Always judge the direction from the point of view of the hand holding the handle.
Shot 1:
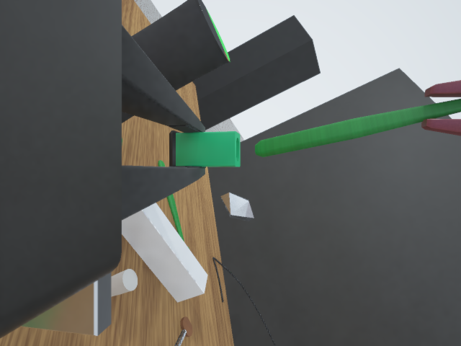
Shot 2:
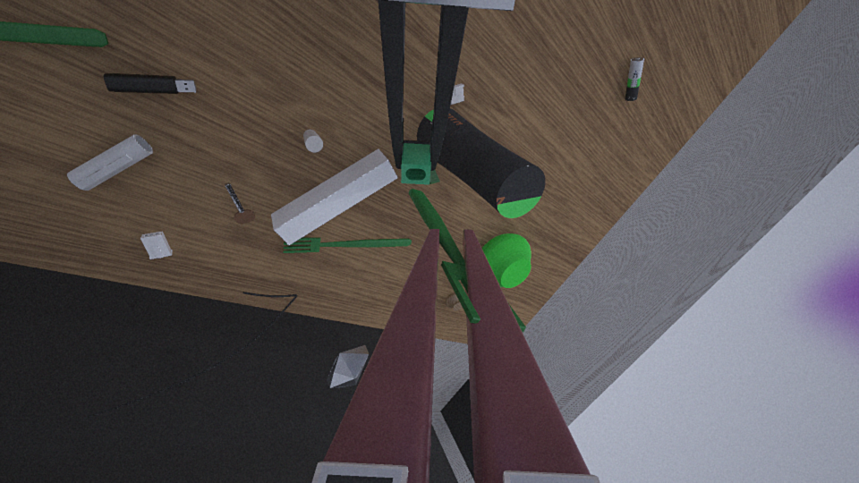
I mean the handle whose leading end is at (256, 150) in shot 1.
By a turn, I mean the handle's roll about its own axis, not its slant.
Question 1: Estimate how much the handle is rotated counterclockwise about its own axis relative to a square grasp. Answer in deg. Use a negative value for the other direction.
-19
